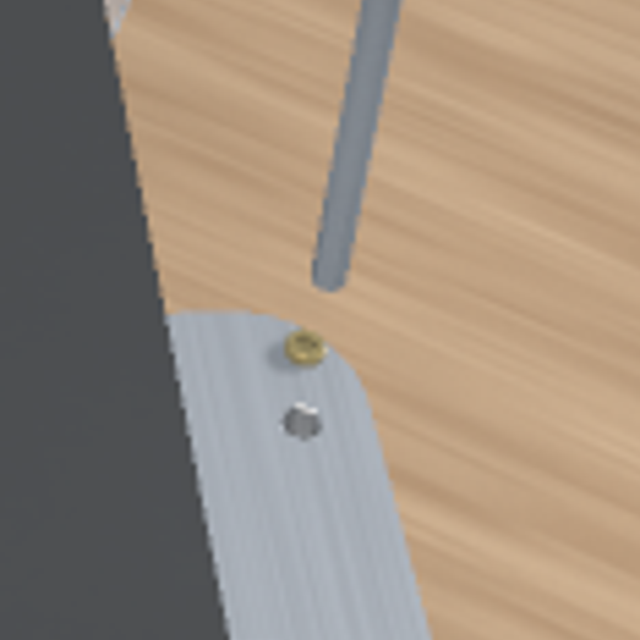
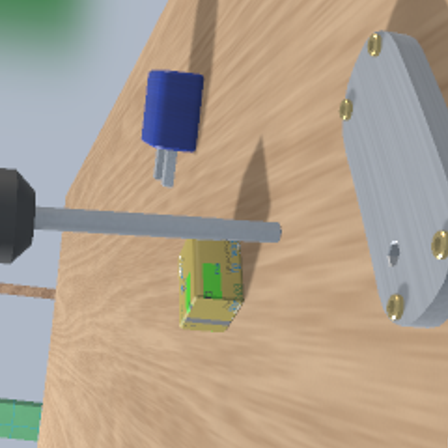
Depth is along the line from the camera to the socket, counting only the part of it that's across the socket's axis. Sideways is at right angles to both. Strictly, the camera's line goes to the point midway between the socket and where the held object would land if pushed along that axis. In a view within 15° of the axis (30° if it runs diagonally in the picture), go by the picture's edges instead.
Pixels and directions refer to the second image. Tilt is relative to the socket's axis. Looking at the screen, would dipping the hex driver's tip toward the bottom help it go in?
Yes
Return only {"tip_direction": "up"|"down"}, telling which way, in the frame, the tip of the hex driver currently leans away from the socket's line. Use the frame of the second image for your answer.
{"tip_direction": "up"}
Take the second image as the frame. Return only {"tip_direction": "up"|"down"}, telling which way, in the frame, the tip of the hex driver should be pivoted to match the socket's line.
{"tip_direction": "down"}
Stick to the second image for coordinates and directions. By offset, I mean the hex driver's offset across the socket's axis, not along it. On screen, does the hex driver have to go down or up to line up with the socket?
Down
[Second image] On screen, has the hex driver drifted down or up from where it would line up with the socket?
Up
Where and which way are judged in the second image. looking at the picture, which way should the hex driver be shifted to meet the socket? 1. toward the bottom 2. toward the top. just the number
1
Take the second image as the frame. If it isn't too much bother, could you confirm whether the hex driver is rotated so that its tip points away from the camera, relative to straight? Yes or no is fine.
Yes
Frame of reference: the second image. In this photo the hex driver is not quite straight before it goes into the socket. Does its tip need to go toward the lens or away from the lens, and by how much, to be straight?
Toward the lens, 3.7°
